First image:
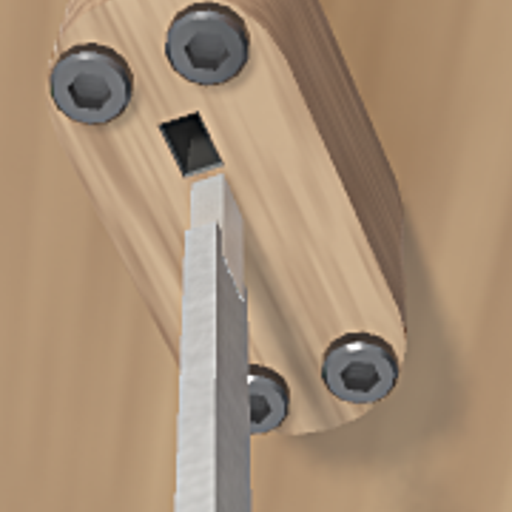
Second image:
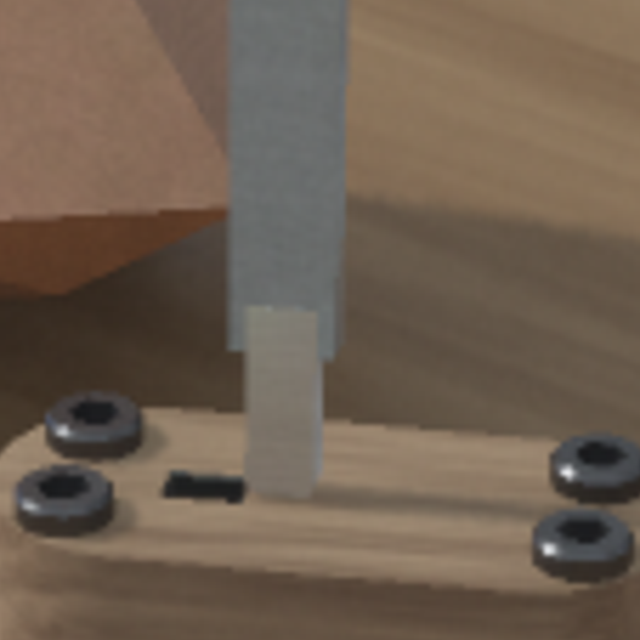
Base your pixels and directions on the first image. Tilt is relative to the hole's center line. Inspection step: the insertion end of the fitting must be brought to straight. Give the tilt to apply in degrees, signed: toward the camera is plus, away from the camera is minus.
2°
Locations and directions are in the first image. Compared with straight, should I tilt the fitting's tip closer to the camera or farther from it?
Closer to the camera.
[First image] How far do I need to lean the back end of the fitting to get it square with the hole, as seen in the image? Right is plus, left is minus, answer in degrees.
-3°
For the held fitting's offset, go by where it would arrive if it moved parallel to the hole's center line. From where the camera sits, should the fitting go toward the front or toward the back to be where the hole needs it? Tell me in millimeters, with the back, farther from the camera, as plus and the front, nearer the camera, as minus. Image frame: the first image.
-3.9 mm
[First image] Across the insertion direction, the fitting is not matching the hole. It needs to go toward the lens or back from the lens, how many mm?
Toward the lens, 3.9 mm.
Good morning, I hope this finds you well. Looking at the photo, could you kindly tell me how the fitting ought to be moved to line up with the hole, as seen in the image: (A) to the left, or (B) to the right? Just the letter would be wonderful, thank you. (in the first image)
A
